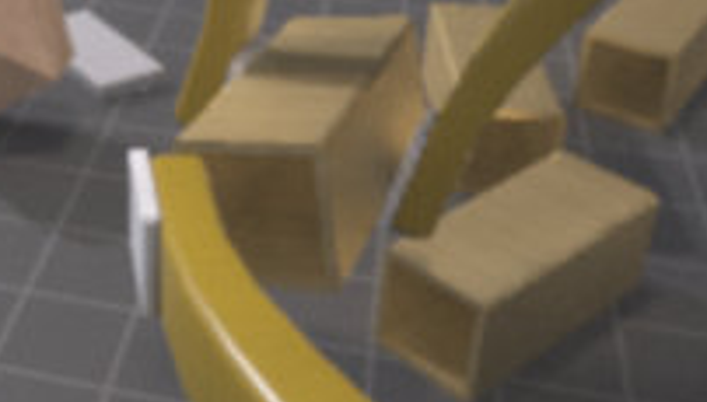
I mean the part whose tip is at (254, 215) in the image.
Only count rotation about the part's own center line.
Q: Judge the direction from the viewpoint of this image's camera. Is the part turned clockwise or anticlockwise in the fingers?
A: Anticlockwise
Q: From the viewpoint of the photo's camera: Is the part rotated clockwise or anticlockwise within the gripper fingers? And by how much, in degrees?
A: Anticlockwise, 26.0 degrees
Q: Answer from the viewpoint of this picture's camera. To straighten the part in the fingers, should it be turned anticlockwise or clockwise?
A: Clockwise
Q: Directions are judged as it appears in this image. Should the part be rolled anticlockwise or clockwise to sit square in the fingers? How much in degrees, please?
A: Clockwise, 26.0 degrees
